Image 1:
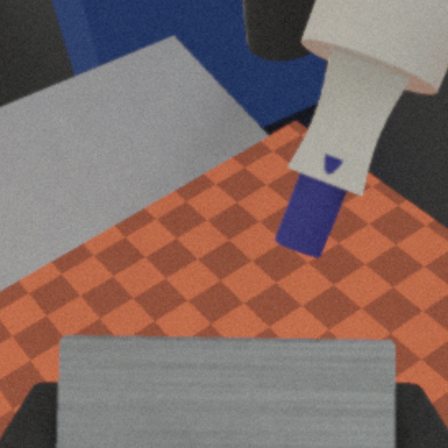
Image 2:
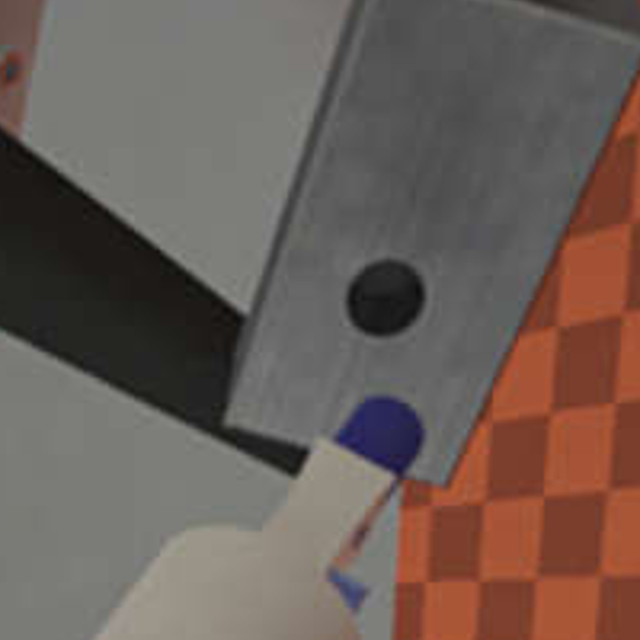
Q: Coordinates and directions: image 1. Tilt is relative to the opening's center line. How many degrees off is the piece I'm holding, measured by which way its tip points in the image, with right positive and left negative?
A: -21°

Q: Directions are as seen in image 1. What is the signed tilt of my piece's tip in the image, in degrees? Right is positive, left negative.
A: -21°

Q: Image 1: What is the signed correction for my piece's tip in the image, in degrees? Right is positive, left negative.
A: 21°

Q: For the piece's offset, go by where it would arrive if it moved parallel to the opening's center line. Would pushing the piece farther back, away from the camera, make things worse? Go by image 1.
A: Yes

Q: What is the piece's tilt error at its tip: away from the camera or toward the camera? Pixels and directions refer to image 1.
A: The tip is off by 19° away from the camera.

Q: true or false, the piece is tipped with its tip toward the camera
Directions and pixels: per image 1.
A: false

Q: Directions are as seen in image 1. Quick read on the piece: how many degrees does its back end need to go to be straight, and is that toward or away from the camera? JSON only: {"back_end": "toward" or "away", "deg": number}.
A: {"back_end": "away", "deg": 19}

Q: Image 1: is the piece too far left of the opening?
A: no

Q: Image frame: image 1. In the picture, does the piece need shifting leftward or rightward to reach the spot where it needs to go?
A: It needs shifting leftward.

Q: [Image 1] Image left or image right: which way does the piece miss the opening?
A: Image right
